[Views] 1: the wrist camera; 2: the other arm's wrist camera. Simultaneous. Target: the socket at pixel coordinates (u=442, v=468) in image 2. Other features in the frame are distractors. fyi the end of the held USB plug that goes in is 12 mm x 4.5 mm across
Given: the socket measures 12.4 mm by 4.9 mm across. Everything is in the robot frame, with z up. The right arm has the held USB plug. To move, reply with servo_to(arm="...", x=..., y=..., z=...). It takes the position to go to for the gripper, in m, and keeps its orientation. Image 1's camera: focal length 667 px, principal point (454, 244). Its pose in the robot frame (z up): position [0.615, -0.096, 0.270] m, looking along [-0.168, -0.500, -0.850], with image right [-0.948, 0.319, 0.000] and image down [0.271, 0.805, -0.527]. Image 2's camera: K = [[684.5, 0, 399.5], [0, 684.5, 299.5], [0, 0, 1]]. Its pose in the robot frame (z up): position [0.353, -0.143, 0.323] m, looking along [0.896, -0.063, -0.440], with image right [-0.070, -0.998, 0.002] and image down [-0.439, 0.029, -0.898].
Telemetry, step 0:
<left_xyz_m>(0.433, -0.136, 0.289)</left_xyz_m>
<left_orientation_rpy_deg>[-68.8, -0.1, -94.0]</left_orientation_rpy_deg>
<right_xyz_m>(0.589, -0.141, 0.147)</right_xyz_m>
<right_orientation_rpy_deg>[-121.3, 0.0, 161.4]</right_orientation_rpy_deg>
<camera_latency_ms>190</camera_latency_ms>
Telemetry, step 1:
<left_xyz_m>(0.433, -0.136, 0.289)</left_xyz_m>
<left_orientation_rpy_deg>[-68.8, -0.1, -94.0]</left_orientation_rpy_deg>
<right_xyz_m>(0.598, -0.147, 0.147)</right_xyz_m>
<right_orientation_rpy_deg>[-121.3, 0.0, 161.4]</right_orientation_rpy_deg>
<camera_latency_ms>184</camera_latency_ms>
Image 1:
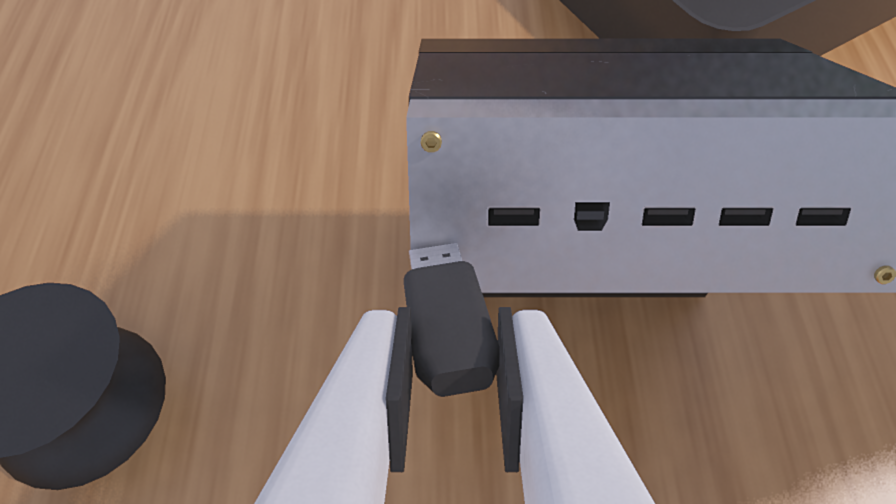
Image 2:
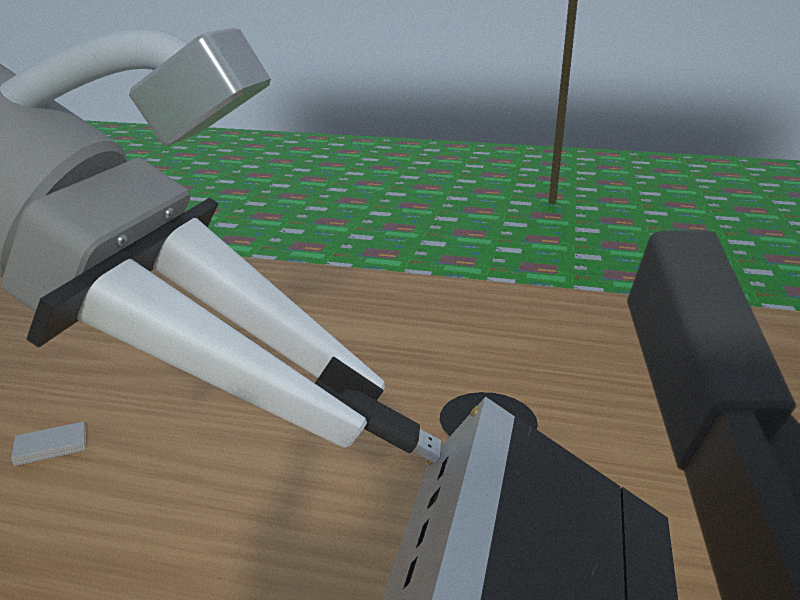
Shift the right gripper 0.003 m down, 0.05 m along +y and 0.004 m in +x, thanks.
servo_to(arm="right", x=0.602, y=-0.097, z=0.144)
